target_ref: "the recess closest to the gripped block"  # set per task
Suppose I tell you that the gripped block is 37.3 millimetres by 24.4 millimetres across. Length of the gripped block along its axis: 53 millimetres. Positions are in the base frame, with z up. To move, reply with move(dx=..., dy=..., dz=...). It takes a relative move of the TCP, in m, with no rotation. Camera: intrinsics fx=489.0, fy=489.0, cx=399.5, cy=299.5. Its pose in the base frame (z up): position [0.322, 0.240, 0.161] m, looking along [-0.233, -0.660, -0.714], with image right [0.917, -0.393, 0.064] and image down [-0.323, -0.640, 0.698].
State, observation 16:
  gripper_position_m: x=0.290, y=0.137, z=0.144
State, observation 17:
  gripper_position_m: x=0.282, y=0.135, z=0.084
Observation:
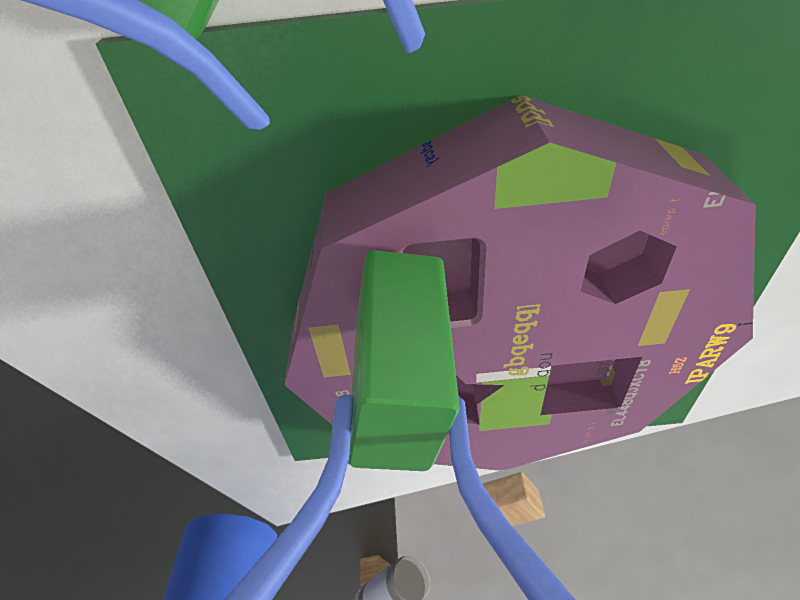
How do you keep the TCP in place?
move(dx=0.000, dy=0.000, dz=0.000)
